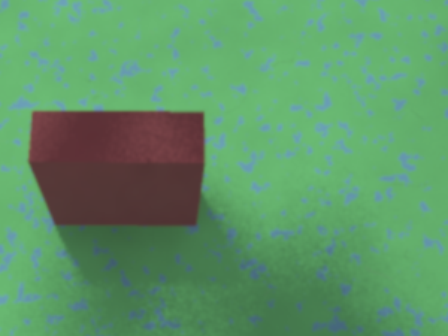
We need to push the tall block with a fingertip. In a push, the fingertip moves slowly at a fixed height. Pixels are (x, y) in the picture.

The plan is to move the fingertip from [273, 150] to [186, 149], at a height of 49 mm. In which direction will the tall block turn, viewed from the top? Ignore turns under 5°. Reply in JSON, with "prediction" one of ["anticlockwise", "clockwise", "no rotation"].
{"prediction": "no rotation"}
